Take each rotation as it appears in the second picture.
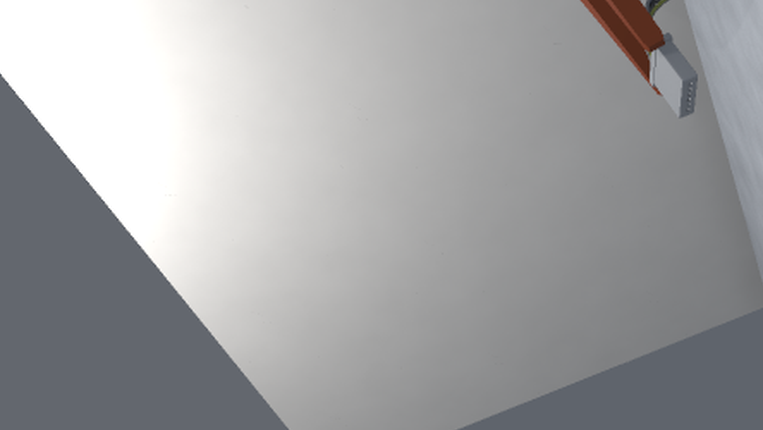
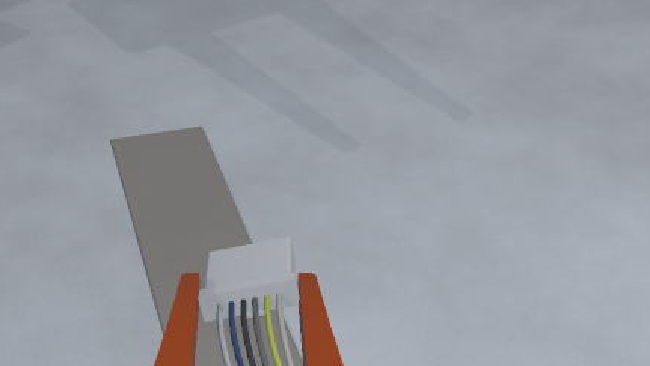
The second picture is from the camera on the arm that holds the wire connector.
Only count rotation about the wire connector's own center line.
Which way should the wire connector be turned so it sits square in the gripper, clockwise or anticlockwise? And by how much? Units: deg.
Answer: 13 deg clockwise
